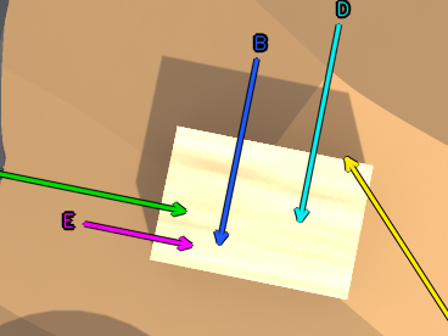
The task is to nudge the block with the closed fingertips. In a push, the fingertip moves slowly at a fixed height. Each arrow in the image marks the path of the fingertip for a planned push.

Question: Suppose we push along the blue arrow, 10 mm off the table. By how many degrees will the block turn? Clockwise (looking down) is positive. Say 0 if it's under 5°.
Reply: -41
